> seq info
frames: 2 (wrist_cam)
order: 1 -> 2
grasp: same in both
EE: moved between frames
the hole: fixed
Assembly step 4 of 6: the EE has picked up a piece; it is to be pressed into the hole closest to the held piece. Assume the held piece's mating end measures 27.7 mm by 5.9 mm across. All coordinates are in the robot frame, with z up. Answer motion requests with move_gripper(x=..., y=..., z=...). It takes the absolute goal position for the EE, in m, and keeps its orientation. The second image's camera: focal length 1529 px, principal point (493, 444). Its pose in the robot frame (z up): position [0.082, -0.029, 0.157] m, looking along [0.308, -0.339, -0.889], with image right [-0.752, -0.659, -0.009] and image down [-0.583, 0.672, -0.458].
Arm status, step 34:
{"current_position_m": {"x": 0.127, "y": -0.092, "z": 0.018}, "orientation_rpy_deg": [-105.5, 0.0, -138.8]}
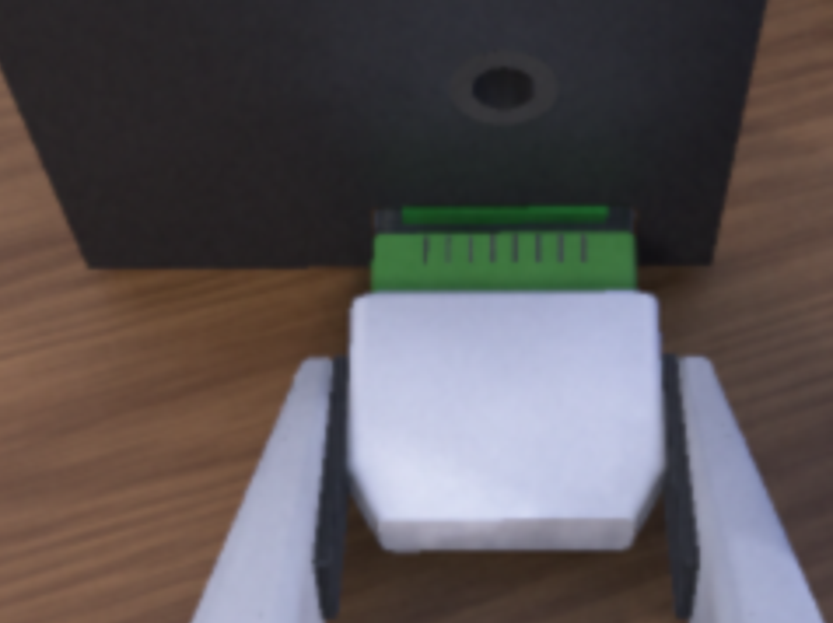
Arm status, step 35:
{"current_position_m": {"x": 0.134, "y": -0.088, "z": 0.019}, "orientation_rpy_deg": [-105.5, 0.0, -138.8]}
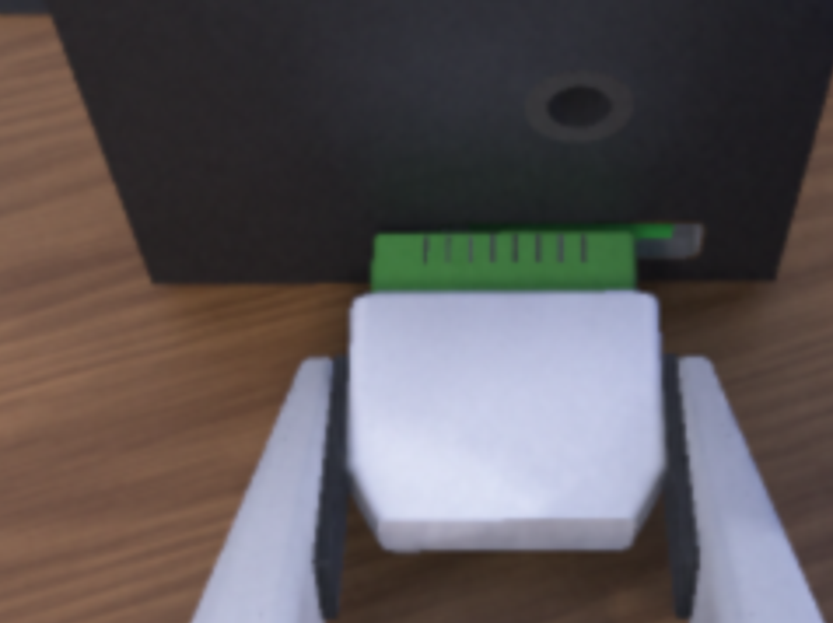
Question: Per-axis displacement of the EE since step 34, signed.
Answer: {"x": 0.007, "y": 0.004, "z": 0.001}
